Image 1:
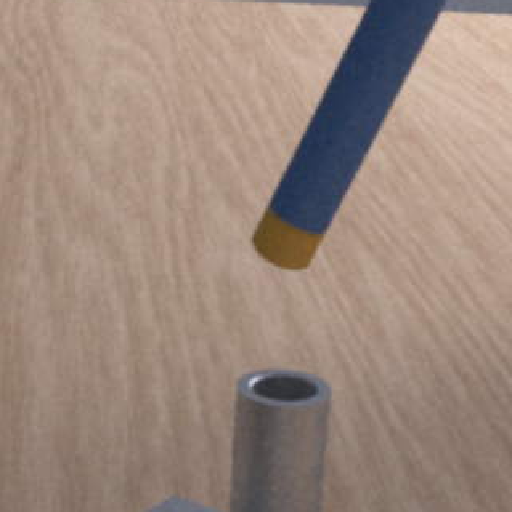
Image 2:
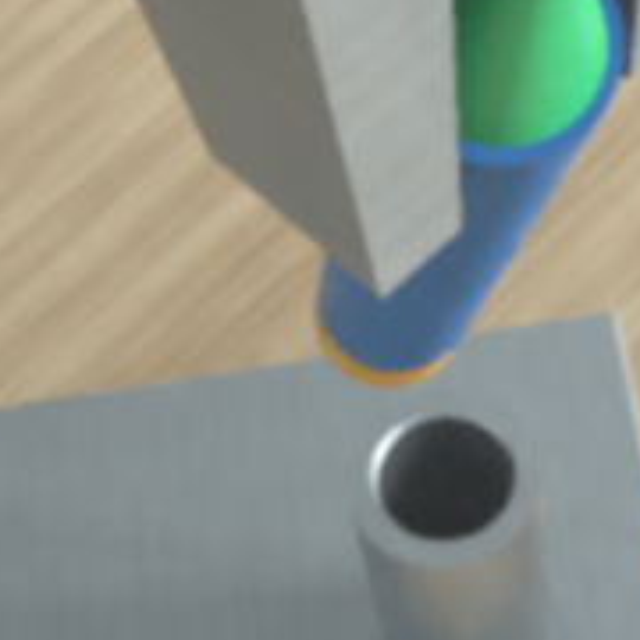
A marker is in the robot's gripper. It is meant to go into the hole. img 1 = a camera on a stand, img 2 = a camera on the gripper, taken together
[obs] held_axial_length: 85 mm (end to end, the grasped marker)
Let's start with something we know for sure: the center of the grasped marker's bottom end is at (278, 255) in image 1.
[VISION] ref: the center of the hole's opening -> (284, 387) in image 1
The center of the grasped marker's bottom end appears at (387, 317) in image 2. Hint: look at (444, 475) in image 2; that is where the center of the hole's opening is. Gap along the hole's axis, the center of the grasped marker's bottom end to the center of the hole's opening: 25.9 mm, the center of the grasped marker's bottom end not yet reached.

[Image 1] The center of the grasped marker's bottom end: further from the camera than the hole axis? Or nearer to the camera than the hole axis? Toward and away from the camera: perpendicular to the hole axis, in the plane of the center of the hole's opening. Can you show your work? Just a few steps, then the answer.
Image 1: bottom at (278, 255), hole at (284, 387)
Image 2: bottom at (387, 317), hole at (444, 475)
Let g be the gap along the axis, d the offset away from image 1's camera, and s the offset to the right in image 1
s ≈ -2.9 mm
In image 1 it looks 23.3 mm out along the axis: 0.92 g + 0.39 d = 23.3
In image 2 it looks -2.5 mm across the axis (right is positive): 0.86 d + 0.51 s = -2.5
Solving: g = 25.8 mm, d = -1.2 mm
=> nearer

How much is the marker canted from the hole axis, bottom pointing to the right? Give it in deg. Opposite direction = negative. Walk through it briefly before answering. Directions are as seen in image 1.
Bottom at (278, 255)
30 mm back along its center line: (352, 110)
If it were straight, that would be at (290, 90)
The difference has a component of 63.4 px to the right
At about 5.86 px/mm, that's 63.4 / 5.86 = 10.8 mm
Its upper end leans asin(10.8 / 30) = 21° that way, so its bottom points to the left
=> -21

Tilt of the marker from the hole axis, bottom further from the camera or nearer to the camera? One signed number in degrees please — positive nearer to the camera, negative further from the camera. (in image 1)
-5
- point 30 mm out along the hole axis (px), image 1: (295, 233)
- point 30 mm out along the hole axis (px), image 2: (418, 306)
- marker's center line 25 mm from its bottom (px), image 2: (413, 250)
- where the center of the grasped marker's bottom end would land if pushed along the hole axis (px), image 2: (413, 461)
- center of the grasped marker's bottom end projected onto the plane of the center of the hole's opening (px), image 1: (268, 388)
